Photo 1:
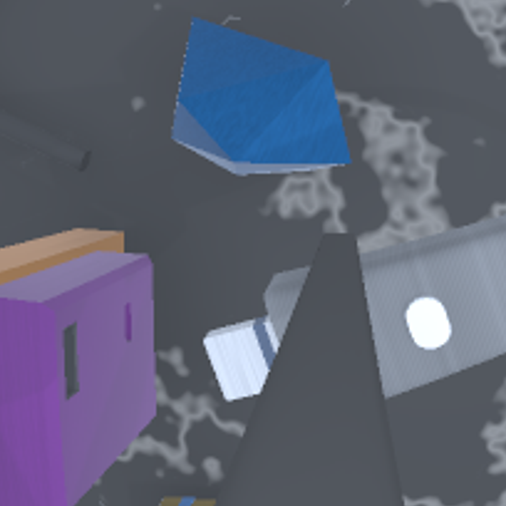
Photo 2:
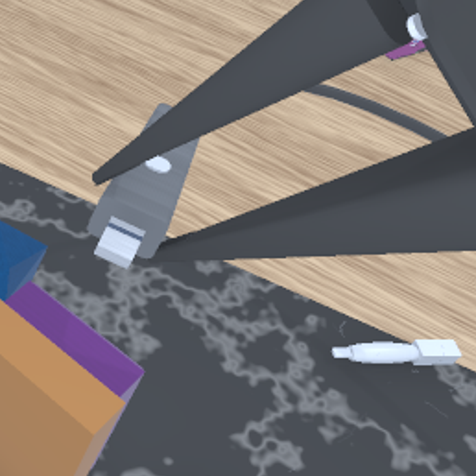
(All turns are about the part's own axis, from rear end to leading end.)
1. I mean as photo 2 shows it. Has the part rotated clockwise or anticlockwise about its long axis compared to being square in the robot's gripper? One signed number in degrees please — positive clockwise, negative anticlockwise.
-29.9
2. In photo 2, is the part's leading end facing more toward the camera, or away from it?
Toward
